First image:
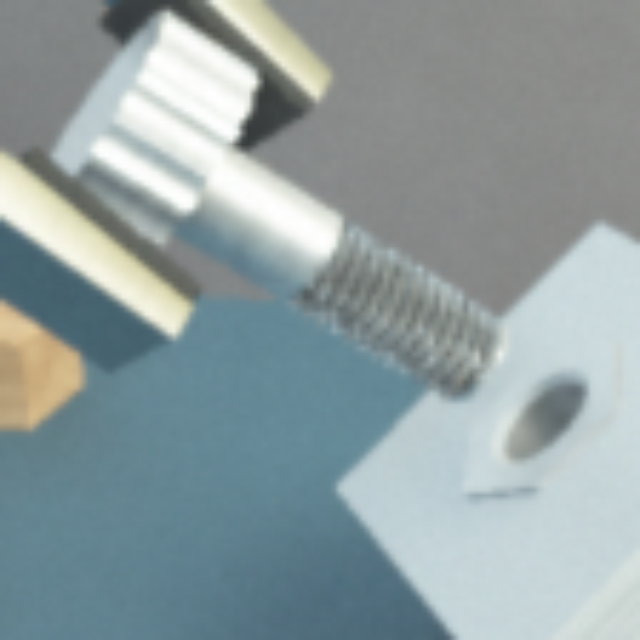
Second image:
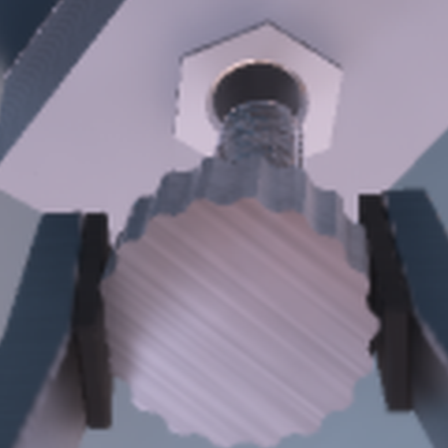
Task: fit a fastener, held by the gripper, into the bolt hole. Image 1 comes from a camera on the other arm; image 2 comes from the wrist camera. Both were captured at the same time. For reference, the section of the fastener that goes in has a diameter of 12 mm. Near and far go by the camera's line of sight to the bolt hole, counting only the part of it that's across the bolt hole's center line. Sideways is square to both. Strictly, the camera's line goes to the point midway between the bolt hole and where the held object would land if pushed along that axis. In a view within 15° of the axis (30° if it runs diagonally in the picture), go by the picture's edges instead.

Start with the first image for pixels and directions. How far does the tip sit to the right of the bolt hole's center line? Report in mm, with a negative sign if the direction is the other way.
-0.5
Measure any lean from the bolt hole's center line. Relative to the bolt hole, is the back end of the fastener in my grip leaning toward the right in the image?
No
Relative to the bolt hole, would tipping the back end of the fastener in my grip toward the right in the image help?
Yes
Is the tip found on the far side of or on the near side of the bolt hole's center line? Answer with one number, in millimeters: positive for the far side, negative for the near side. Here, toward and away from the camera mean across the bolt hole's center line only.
0.6
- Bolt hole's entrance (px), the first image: [539, 416]
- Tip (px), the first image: [480, 363]
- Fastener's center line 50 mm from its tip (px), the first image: [109, 133]
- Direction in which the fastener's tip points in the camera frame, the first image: [0.76, 0.50, 0.42]
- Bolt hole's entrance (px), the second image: [257, 104]
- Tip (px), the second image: [261, 138]
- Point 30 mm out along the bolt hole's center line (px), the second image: [272, 229]
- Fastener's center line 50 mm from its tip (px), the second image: [236, 315]
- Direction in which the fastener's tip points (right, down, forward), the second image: [0.16, -0.31, 0.94]
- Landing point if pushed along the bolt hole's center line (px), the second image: [256, 99]
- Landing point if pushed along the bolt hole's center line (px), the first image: [534, 417]
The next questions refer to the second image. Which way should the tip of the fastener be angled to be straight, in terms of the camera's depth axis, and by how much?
Toward the camera, 12°
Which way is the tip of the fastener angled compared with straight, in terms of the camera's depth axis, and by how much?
Away from the camera, 12°
